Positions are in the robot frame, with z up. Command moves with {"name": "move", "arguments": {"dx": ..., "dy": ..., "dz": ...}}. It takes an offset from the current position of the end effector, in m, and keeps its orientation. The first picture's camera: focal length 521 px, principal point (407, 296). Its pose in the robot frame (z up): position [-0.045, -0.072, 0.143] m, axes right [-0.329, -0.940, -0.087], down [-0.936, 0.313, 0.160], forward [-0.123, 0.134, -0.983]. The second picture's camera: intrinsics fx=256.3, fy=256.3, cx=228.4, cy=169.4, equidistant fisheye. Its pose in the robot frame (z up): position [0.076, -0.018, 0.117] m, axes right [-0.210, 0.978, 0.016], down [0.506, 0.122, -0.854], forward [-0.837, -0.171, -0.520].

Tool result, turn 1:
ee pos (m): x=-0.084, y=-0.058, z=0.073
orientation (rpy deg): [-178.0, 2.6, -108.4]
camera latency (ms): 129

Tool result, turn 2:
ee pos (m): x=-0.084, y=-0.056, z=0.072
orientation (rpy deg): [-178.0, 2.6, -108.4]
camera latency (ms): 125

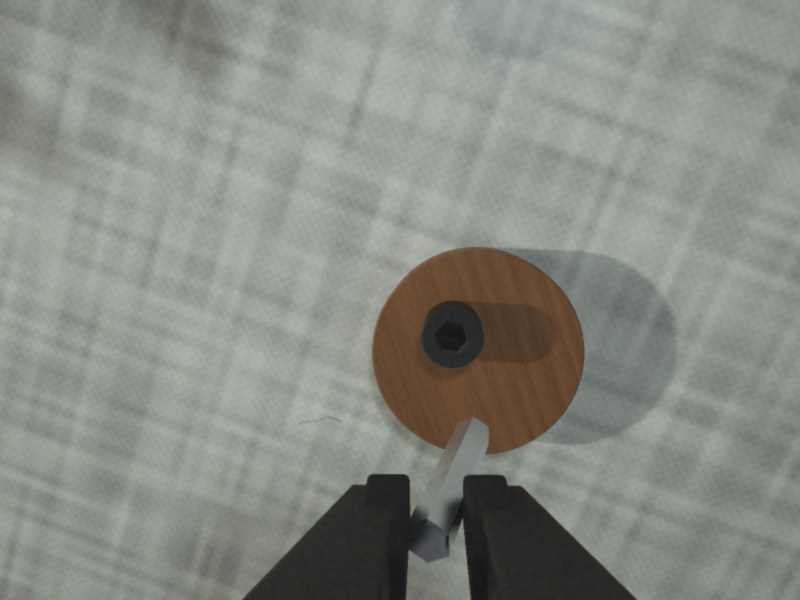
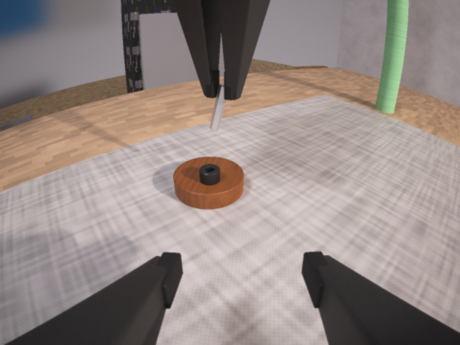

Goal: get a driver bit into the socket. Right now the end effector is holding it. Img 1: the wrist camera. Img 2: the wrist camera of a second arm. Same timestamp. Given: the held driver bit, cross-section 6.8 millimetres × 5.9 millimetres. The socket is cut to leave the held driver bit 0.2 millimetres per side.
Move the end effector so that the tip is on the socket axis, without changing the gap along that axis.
{"name": "move", "arguments": {"dx": 0.013, "dy": 0.000, "dz": 0.000}}

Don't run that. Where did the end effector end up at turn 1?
x=-0.084, y=-0.058, z=0.073

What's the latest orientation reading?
[-178.0, 2.6, -108.4]
